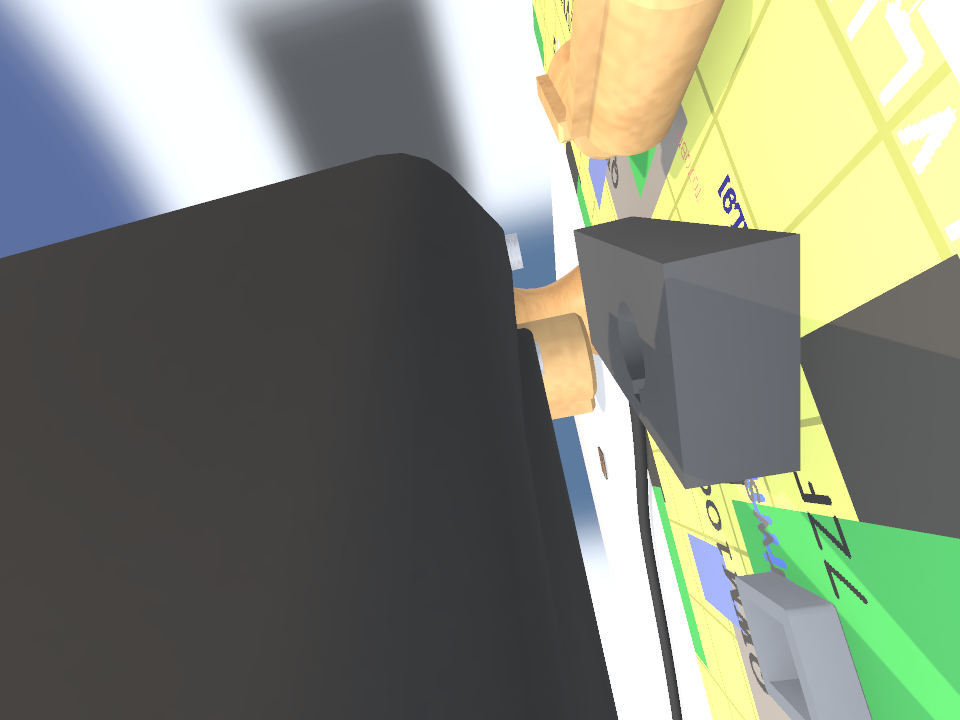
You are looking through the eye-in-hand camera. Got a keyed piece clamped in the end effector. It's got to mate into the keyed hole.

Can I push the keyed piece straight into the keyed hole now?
Yes. It's lined up and straight, so slide it straight in.
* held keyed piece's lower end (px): (586, 354)
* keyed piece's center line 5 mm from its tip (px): (565, 358)
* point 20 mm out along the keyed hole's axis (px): (545, 362)
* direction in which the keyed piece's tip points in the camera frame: [0.97, -0.20, -0.11]
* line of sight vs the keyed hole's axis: 78°
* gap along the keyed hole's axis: 10.2 mm
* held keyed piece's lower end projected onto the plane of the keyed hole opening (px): (630, 345)
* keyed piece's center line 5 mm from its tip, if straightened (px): (565, 358)
